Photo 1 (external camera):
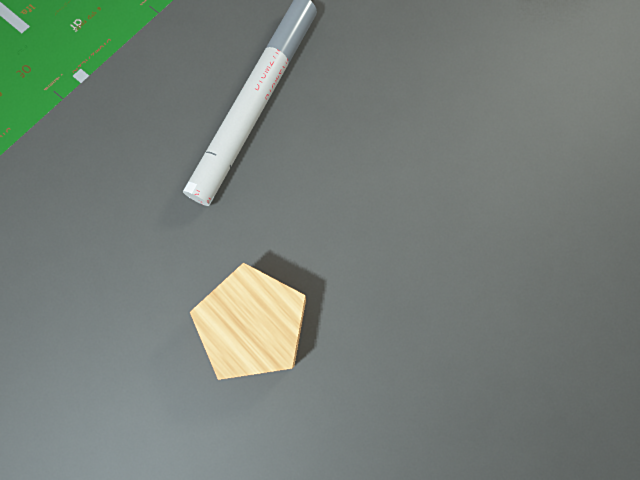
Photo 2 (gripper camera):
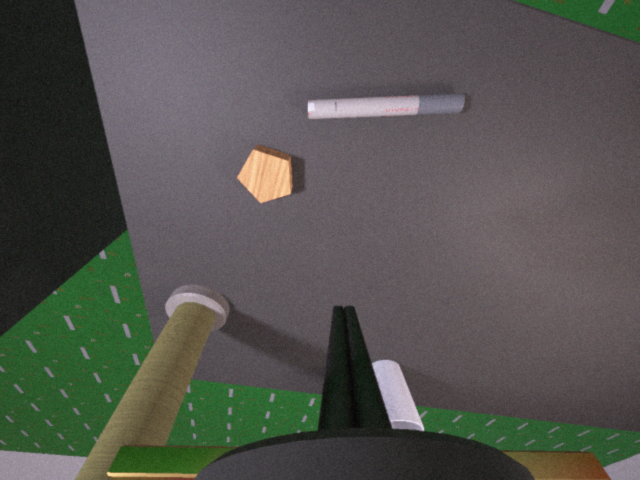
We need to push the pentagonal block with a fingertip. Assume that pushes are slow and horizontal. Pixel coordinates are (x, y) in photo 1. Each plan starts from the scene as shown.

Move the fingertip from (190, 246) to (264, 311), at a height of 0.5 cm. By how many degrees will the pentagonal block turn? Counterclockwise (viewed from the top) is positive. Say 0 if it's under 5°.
-24

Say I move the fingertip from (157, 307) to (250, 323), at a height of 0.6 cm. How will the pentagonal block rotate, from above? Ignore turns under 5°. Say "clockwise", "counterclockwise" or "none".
none

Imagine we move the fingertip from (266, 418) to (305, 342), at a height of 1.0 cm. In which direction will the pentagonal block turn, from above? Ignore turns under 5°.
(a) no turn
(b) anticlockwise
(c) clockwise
b

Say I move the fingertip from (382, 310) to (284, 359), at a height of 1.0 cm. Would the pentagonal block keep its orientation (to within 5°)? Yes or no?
No

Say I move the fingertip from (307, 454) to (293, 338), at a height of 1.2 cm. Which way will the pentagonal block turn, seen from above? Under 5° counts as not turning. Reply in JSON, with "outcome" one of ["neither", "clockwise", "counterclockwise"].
{"outcome": "counterclockwise"}

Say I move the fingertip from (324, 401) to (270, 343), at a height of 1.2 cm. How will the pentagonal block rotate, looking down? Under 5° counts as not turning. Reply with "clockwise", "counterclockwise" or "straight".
straight
